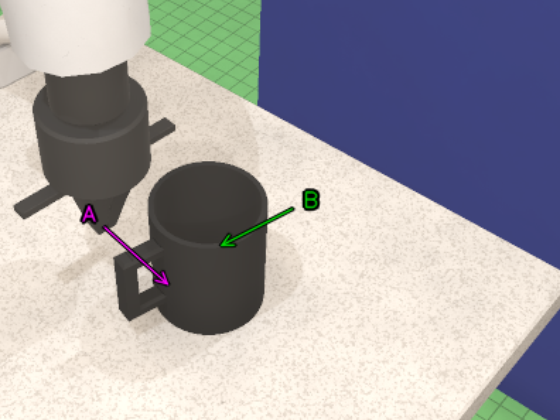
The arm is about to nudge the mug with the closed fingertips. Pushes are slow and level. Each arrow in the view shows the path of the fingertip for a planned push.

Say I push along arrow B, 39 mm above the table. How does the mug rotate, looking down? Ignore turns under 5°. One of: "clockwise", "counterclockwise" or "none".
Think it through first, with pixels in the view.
The push goes from [292, 208] to [221, 245].
In the view, it goes mostly left.
The center of mass is at [200, 259].
The push's line passes through the center of mass.
Pushing left, through the center of mass, slides it with almost no turn.
Answer: none
